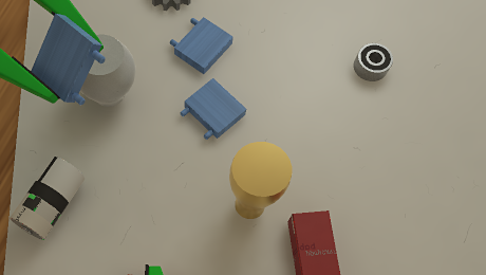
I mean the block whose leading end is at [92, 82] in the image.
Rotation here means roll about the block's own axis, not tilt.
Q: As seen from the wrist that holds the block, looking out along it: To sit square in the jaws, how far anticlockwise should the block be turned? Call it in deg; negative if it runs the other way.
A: 28
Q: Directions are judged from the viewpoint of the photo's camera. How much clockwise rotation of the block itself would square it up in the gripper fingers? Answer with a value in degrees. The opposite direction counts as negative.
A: 28
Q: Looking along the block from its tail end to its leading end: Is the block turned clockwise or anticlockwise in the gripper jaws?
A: clockwise
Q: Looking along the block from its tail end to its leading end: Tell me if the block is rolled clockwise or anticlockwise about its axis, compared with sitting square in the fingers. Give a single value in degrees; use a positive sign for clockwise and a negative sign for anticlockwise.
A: 28
